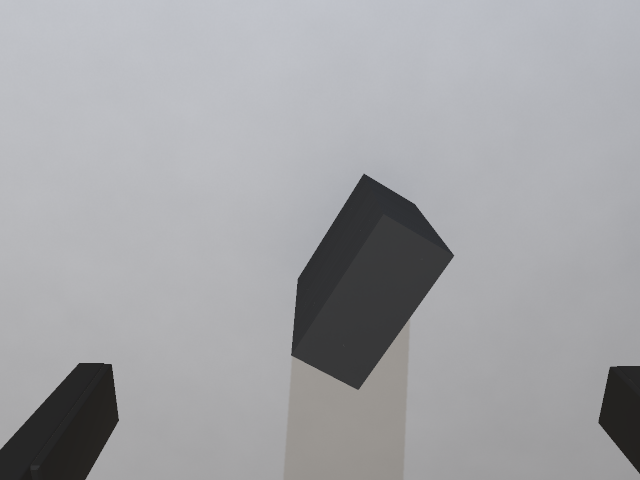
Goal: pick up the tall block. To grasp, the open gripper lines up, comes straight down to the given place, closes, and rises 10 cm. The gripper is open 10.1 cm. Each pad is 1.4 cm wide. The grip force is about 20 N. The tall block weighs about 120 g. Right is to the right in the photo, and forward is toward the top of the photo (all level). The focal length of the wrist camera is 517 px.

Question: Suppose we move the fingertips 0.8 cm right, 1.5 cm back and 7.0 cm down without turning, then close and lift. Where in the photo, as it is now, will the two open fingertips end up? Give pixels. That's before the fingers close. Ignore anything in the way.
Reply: (218, 310) and (511, 312)

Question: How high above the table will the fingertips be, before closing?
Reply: 8.1 cm

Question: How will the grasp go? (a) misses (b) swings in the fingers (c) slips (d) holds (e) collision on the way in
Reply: a

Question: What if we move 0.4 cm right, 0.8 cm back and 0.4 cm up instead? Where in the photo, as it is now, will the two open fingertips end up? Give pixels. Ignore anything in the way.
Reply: (132, 436) and (625, 438)
